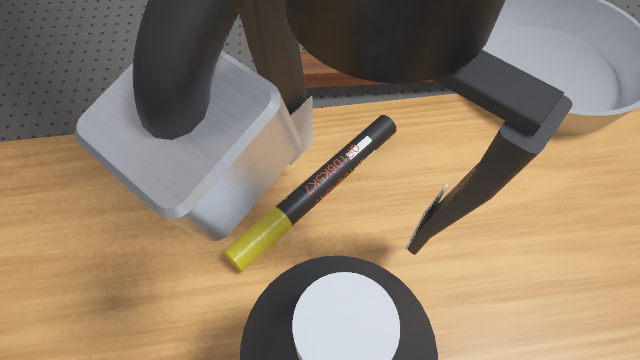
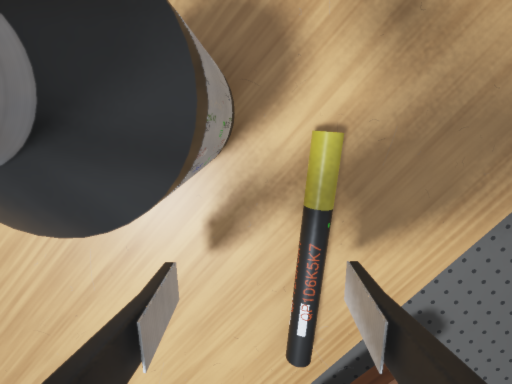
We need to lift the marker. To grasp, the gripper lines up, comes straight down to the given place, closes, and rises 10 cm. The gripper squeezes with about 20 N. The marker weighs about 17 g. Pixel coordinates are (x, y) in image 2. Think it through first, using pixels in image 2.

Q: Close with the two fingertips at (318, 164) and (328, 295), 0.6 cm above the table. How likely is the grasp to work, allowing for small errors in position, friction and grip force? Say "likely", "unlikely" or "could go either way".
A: Way in: a finger hits the marker at (327, 166).
Answer: unlikely
